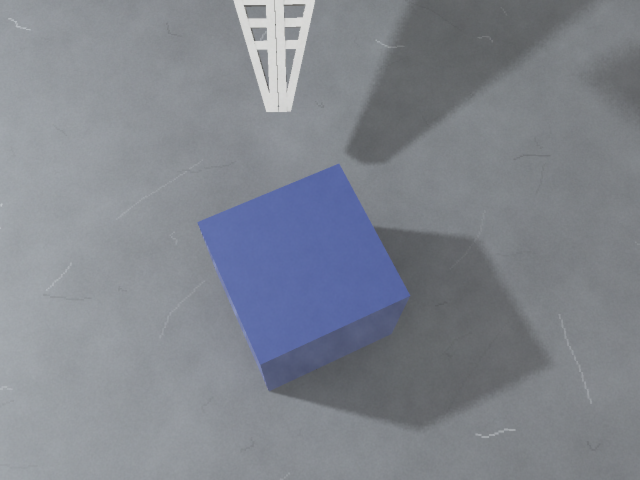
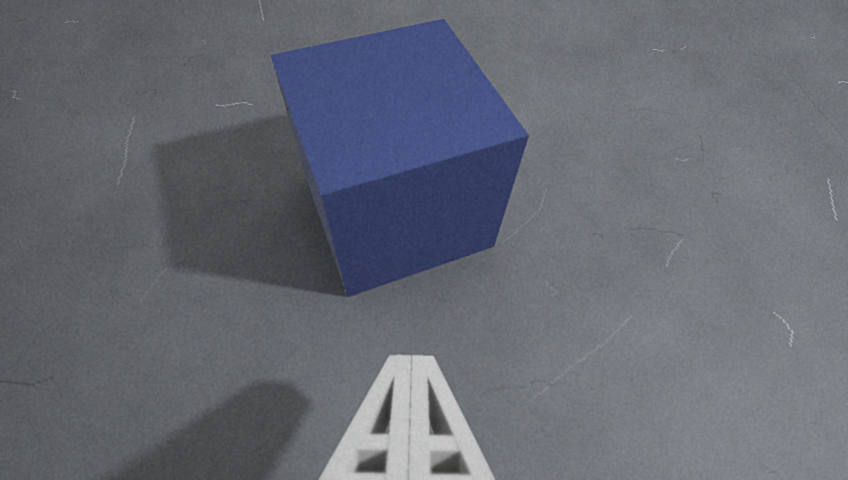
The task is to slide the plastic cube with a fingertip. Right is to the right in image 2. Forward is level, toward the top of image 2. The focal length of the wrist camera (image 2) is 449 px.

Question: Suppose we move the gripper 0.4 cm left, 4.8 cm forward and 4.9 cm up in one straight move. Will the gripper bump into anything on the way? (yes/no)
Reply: no
